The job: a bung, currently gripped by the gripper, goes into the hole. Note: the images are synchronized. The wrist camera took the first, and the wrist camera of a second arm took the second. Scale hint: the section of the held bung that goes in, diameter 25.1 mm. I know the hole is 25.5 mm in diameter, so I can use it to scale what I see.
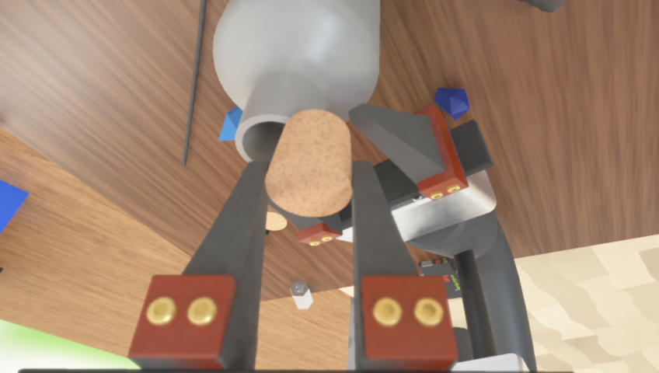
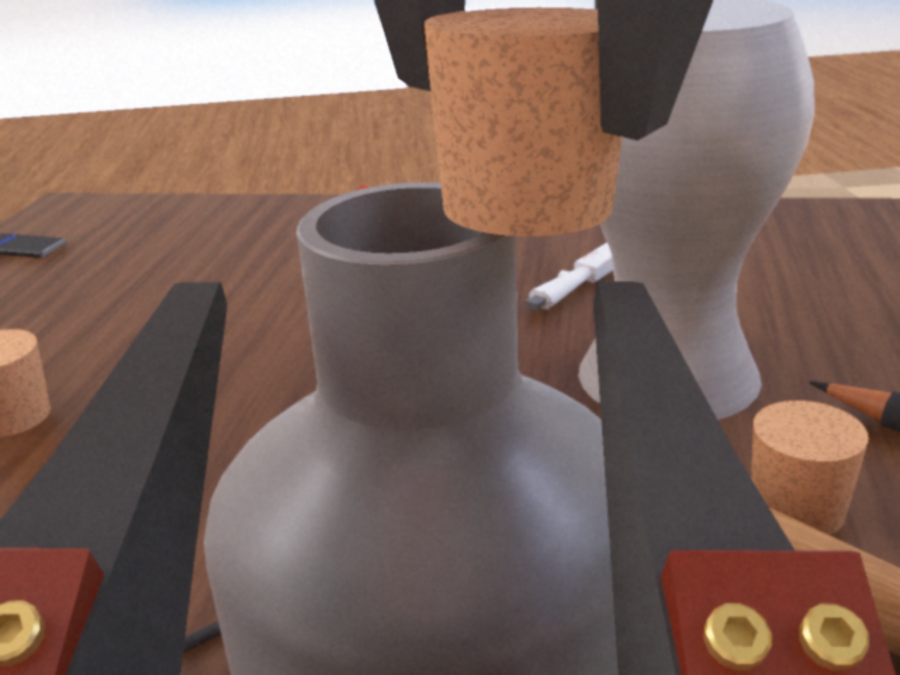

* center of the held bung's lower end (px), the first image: (317, 136)
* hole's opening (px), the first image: (276, 147)
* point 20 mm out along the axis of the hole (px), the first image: (266, 190)
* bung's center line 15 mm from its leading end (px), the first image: (311, 167)
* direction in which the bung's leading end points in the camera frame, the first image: [0.09, -0.73, 0.68]
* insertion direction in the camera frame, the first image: [0.09, -0.76, 0.64]
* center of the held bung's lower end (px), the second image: (527, 207)
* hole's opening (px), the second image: (405, 217)
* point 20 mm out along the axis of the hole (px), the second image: (394, 74)
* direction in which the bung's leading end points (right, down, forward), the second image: [0.02, 0.90, 0.44]
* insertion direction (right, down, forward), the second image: [0.05, 0.88, 0.48]
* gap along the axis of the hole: 1.7 mm
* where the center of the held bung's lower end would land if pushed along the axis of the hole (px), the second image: (527, 219)
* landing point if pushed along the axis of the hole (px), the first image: (317, 133)

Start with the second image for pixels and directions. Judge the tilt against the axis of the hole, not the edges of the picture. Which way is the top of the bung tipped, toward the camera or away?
away

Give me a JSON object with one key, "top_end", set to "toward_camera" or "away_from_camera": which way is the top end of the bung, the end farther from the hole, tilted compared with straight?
{"top_end": "away_from_camera"}

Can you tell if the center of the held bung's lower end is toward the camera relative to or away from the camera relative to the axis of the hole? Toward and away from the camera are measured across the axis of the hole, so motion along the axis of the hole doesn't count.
toward
